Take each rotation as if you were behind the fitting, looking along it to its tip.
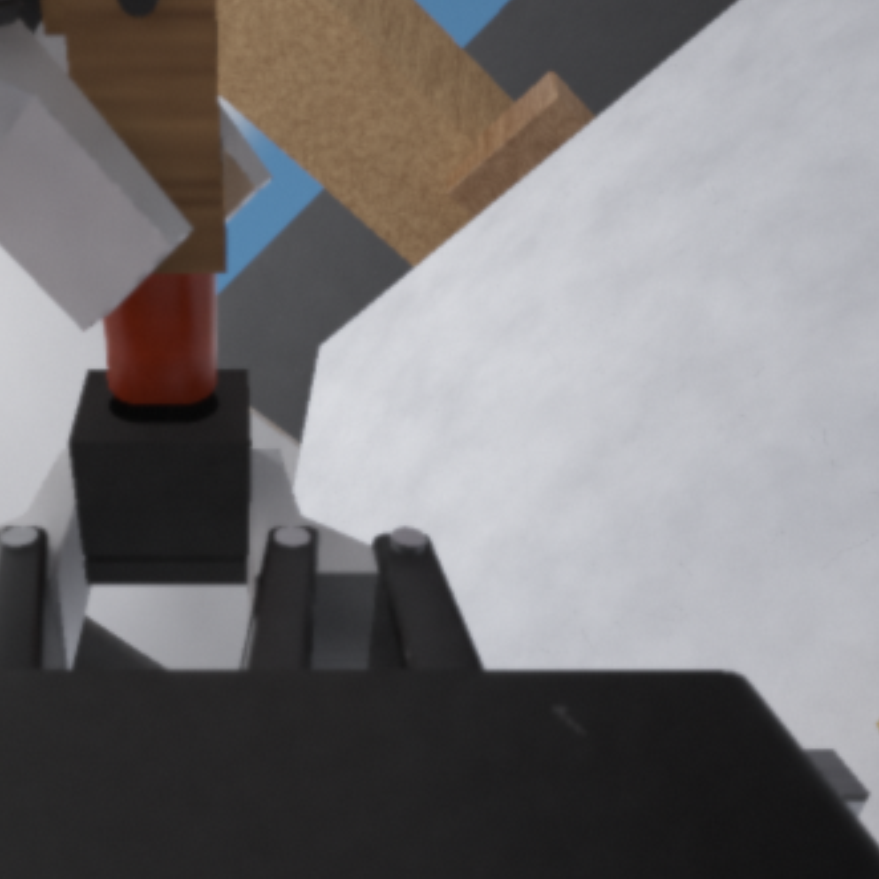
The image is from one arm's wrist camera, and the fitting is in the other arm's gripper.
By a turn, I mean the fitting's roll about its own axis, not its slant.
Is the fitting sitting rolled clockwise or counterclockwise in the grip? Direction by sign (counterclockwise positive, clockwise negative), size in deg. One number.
27
